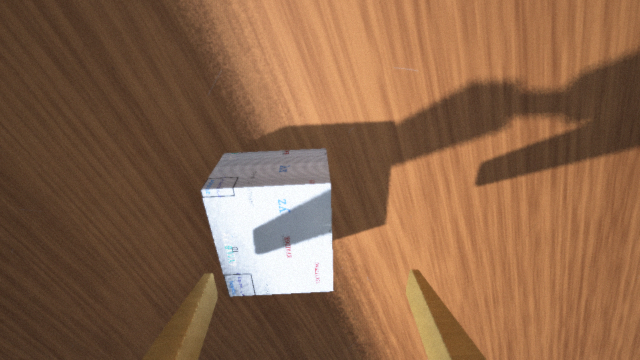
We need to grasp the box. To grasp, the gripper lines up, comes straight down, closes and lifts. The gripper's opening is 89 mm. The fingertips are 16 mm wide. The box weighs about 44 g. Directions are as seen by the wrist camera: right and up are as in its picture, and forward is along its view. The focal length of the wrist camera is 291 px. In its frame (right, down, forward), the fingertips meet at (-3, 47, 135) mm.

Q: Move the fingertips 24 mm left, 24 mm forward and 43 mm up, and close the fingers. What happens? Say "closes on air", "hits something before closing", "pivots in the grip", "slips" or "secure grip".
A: secure grip
